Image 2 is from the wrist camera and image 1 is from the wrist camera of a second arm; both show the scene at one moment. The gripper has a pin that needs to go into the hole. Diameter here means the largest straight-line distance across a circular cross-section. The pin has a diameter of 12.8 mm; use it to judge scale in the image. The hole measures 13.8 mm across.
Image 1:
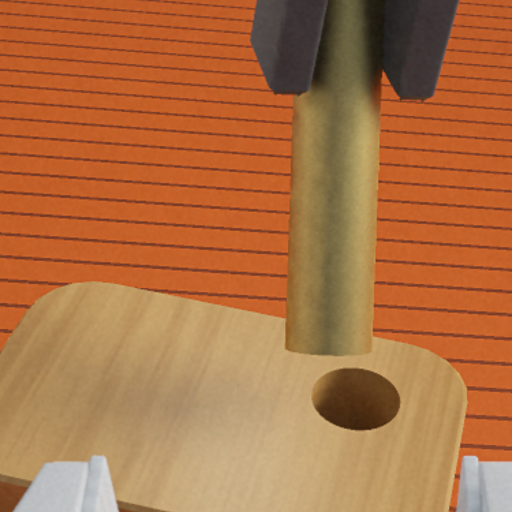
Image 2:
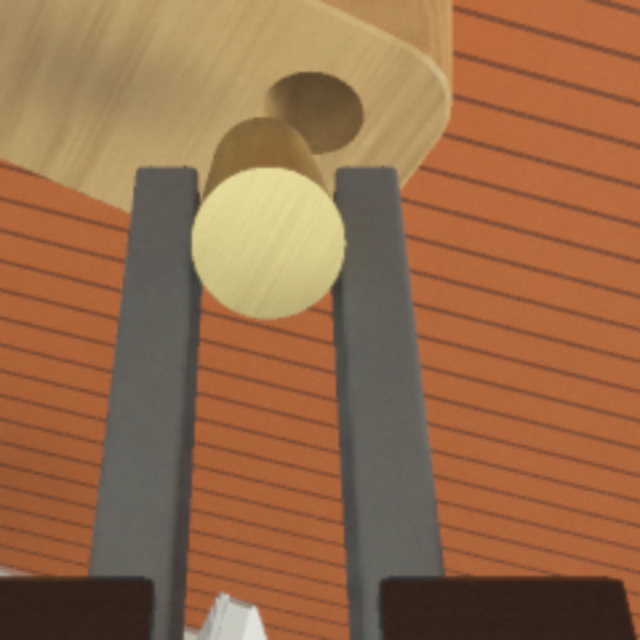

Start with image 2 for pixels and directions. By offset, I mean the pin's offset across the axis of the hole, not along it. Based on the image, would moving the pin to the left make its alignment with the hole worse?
Yes

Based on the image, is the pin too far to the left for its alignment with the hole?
Yes

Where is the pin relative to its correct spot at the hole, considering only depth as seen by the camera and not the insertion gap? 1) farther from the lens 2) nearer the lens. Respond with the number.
1

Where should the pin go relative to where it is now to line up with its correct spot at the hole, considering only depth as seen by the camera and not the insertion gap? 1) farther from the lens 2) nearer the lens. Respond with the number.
2

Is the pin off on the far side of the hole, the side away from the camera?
Yes

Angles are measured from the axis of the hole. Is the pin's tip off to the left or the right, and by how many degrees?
The left, 2°

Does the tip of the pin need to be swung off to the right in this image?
Yes.

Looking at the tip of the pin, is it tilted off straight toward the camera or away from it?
Away

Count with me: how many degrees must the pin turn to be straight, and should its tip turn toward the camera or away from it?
33 degrees, toward the camera.

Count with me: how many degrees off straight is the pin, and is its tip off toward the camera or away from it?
33 degrees, away from the camera.
